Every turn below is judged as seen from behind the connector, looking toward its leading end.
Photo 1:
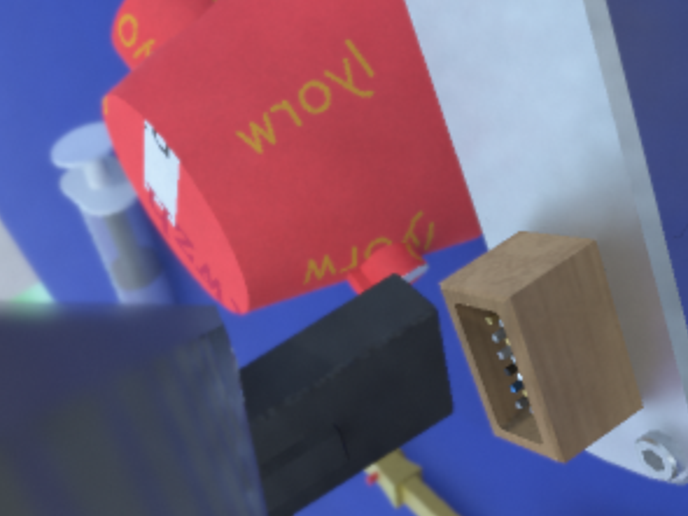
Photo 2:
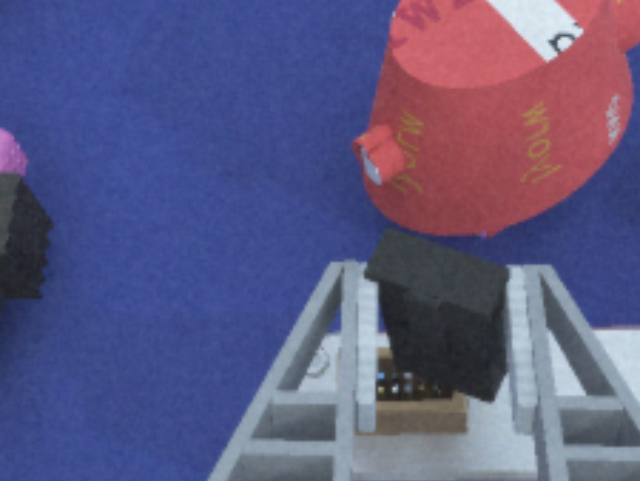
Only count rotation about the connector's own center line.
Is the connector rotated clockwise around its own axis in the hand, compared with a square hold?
Yes
